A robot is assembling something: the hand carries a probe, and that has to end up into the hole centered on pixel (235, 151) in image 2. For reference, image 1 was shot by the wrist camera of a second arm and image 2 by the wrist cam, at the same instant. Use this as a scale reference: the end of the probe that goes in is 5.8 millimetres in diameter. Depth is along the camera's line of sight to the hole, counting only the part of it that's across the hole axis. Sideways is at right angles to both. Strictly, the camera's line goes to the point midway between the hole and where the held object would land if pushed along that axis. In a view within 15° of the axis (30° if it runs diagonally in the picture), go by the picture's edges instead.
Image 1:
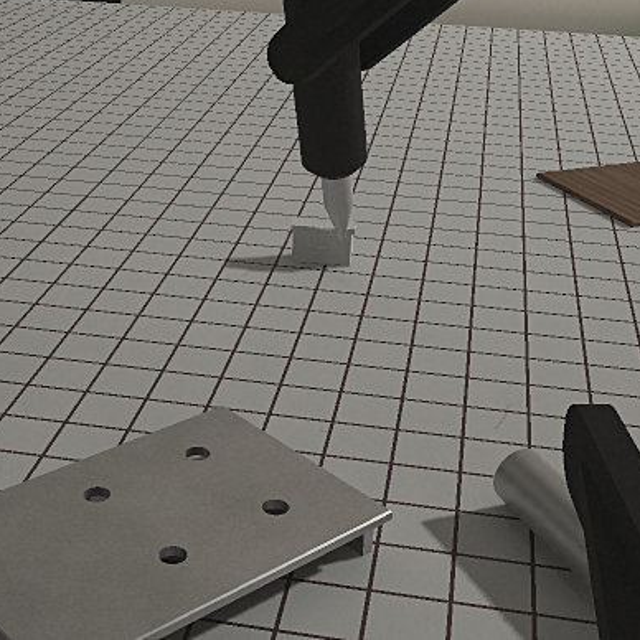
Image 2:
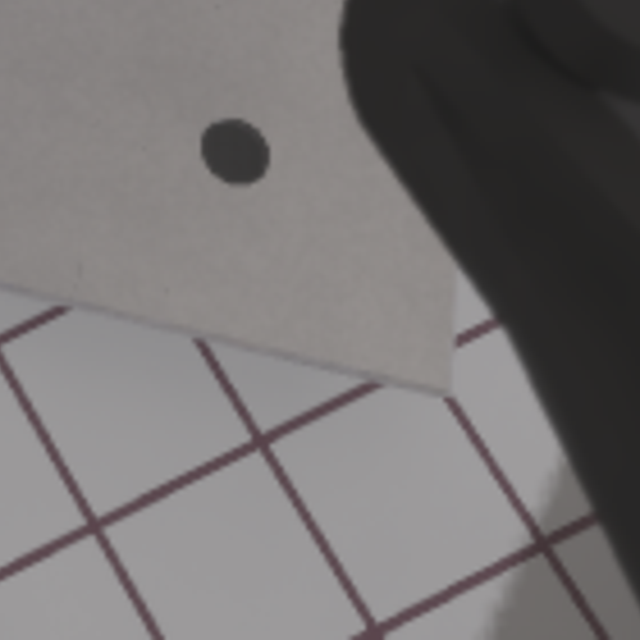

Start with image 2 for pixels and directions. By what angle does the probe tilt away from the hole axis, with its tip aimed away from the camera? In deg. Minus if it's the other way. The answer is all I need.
16
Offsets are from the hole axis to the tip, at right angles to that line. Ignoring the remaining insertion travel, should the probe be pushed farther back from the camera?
Yes.
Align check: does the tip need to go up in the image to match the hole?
yes
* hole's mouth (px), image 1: (275, 507)
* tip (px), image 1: (342, 239)
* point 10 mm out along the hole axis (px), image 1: (277, 468)
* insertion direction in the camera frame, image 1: [-0.03, 0.94, 0.33]
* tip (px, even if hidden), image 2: (546, 170)
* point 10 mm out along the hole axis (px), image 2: (267, 128)
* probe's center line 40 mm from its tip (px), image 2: (622, 45)
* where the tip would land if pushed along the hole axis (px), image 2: (235, 320)
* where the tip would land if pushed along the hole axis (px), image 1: (326, 536)
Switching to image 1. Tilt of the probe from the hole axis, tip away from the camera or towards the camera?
away
